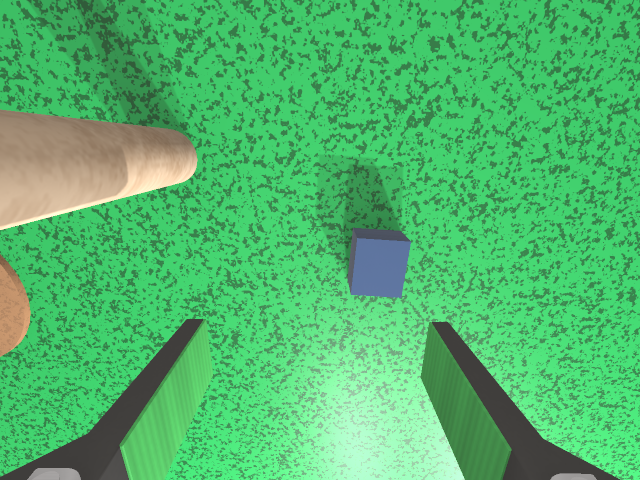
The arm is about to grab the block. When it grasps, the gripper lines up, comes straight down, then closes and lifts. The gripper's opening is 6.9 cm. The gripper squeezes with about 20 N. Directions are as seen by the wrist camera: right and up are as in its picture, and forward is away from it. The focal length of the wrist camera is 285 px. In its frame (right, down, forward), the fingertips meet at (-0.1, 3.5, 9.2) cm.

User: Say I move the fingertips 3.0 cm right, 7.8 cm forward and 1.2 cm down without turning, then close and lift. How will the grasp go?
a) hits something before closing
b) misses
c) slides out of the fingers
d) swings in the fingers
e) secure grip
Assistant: b

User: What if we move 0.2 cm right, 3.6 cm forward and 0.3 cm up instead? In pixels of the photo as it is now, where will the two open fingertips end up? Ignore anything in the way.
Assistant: (245, 311) and (400, 313)

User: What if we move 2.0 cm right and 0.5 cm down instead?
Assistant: (270, 364) and (485, 367)

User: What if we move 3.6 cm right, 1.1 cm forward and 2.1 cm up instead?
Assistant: (322, 277) and (513, 280)

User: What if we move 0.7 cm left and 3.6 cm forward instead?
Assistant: (224, 317) and (378, 319)

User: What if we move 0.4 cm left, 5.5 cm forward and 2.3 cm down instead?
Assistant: (243, 353) and (377, 354)

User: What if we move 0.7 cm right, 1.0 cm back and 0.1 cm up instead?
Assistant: (222, 355) and (462, 358)

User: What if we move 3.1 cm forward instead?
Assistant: (237, 321) and (398, 323)
